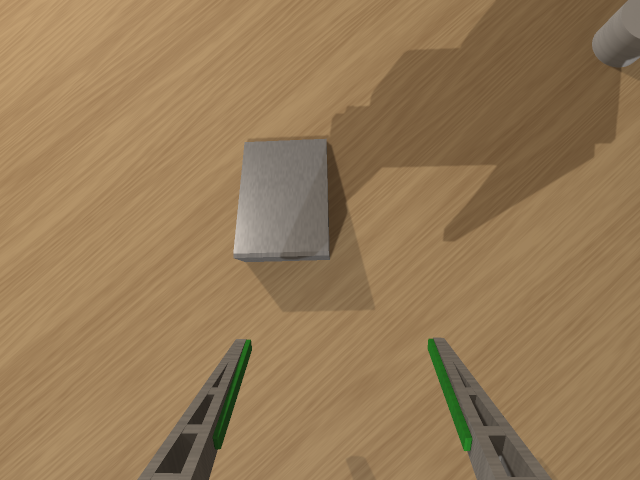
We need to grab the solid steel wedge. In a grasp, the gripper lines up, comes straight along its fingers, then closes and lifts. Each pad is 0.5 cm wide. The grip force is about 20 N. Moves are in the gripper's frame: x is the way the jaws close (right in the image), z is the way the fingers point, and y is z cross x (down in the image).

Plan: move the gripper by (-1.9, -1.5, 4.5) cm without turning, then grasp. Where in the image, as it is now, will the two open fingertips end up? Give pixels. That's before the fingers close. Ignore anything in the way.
(229, 257) and (367, 255)

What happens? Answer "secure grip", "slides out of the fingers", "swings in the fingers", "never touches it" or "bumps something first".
slides out of the fingers

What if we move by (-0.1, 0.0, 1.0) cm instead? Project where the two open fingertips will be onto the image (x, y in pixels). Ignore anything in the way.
(254, 328) and (419, 327)

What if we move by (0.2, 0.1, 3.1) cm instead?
(270, 304) and (416, 302)

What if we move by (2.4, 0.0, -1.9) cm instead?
(312, 379) and (516, 379)
